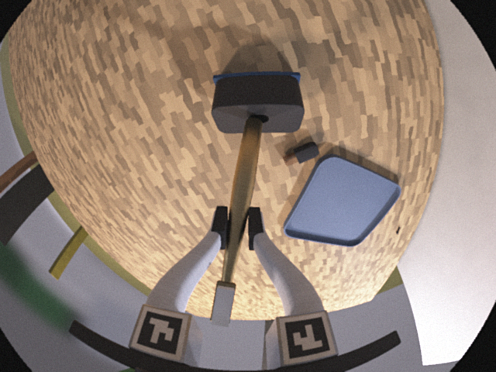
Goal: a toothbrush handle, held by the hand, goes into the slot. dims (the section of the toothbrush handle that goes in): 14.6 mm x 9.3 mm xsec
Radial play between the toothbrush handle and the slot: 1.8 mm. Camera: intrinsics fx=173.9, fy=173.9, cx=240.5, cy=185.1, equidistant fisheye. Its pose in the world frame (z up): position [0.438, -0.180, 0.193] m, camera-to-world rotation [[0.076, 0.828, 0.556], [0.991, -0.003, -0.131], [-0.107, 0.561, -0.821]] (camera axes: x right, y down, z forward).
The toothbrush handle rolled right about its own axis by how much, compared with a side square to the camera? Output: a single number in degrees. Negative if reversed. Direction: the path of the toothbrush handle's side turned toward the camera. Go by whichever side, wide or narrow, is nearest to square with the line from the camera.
2
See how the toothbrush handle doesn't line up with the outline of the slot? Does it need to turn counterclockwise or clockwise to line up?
counterclockwise
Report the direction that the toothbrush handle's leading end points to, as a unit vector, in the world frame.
[-0.49, 0.10, -0.87]
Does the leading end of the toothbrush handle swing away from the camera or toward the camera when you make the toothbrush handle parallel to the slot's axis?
Toward
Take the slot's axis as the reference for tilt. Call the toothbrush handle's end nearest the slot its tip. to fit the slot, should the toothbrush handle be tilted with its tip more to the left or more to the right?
left
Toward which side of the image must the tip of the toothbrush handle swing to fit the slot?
Left
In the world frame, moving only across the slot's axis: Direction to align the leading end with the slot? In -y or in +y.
+y
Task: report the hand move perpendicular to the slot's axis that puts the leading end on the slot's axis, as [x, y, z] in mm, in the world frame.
[1.6, 3.2, -1.4]
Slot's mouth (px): [258, 119]
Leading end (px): [254, 120]
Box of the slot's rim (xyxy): [247, 114, 268, 123]
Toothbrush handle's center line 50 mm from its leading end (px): [246, 169]
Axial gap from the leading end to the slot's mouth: 2.4 mm
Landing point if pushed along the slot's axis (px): [254, 117]
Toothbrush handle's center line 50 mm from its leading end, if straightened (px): [254, 176]
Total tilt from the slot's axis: 14°
